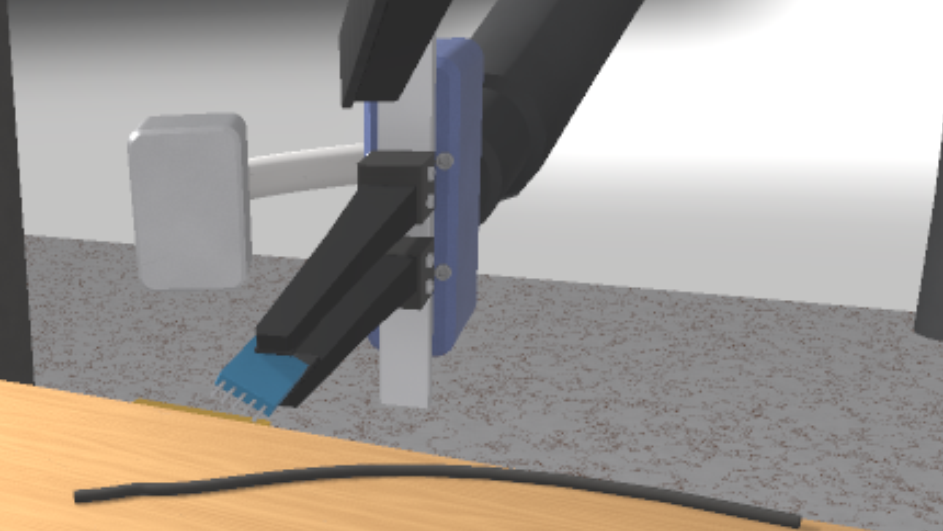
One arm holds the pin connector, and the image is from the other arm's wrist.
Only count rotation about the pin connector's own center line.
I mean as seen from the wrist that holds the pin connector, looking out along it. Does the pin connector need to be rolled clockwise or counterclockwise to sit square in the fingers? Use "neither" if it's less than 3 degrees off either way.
Clockwise
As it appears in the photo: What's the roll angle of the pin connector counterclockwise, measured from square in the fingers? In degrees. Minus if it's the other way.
-28
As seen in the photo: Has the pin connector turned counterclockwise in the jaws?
No
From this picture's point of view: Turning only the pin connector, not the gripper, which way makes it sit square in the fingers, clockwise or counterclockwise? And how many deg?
Counterclockwise, 28 degrees
